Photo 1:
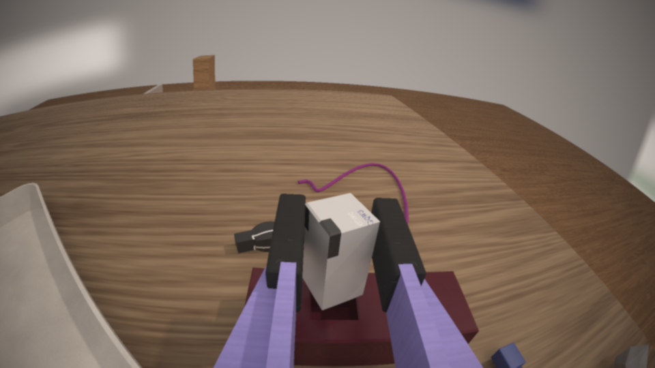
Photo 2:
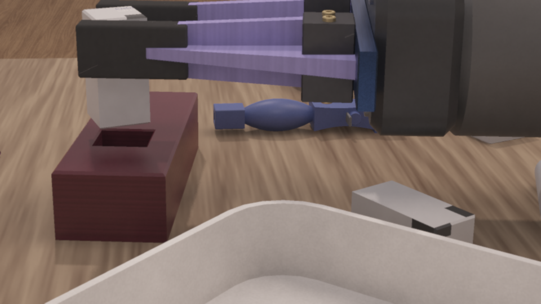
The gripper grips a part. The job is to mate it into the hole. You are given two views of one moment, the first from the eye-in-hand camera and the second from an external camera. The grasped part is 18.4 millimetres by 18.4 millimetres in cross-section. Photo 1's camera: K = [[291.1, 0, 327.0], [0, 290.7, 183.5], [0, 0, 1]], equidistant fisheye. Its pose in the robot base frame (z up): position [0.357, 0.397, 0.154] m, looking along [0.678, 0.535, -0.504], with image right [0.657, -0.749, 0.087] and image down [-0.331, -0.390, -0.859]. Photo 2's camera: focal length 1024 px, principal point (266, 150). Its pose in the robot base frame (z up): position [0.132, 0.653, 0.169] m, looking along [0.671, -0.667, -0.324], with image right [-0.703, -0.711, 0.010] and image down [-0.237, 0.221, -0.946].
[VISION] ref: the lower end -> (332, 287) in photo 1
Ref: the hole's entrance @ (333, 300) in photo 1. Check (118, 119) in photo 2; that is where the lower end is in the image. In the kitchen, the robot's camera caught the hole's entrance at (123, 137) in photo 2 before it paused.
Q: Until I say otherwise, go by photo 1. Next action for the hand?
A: Roll the part 25° clockwise, as seen from its top. Move the part 1.7 mm right and 0.9 mm toward the camera. Then slide it straight in.
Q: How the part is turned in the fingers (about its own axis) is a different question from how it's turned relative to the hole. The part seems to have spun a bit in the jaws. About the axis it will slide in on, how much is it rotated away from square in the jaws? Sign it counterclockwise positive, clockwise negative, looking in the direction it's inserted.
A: 25°
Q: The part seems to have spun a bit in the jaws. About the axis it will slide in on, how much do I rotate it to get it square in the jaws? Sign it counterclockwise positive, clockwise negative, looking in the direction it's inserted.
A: -25°
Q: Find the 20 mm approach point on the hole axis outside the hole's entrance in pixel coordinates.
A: (339, 269)
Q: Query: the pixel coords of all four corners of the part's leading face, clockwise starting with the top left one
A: (304, 279), (340, 267), (360, 295), (322, 309)
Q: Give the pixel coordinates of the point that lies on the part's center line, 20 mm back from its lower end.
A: (336, 253)
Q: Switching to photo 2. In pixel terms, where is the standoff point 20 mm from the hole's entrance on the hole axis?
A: (121, 84)
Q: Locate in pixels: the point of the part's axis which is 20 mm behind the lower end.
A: (116, 65)
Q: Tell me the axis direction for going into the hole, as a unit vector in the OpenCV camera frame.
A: [-0.01, 0.95, 0.32]
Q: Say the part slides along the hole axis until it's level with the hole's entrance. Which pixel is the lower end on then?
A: (119, 138)
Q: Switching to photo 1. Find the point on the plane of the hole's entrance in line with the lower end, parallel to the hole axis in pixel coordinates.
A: (330, 297)
